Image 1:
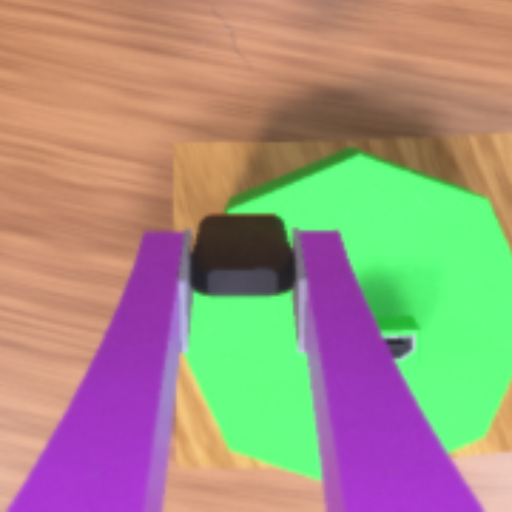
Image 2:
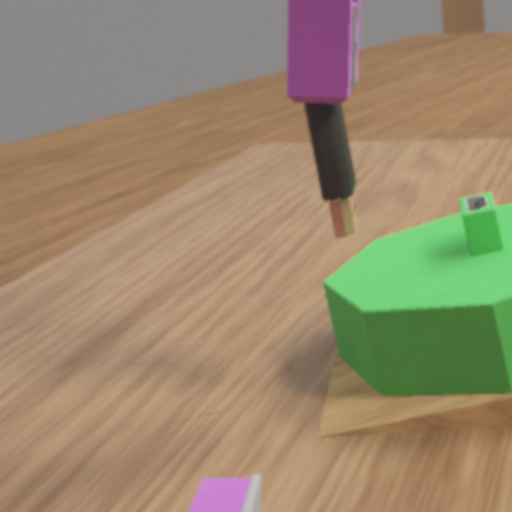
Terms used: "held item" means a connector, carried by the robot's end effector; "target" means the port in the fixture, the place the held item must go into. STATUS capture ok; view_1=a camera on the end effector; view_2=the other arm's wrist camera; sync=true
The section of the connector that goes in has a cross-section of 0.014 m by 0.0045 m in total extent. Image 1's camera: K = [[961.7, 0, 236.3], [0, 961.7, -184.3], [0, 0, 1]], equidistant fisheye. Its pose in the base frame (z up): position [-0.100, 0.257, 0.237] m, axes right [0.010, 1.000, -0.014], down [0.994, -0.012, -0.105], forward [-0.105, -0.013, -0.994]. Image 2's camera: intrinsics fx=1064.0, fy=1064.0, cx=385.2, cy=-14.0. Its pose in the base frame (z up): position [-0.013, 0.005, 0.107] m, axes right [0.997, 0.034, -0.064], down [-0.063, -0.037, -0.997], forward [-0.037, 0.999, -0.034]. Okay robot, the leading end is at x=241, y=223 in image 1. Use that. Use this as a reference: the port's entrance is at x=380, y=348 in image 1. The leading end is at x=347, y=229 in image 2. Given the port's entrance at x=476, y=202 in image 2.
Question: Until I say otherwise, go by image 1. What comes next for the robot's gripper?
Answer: Move the connector 30.2 mm right and 30.9 mm toward the bottom of the picture. Then slide it straight in.
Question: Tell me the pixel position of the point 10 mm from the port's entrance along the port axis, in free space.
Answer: x=386, y=361
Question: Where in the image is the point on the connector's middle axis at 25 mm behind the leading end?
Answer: x=242, y=249
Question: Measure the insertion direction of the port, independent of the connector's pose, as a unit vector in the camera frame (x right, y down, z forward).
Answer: [0.02, 0.26, 0.97]
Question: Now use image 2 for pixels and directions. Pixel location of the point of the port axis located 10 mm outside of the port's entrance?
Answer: x=468, y=166
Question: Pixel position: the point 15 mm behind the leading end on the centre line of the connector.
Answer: x=335, y=167
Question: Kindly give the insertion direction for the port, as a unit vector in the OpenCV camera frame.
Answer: [0.22, 0.98, 0.03]
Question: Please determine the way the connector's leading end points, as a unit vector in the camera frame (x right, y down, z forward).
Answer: [0.19, 0.98, 0.02]
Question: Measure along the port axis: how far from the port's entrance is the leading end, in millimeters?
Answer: 7.6 mm
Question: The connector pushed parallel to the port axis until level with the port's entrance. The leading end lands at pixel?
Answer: x=354, y=260
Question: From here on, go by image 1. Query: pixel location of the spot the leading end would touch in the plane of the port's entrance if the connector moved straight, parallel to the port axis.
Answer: x=242, y=218
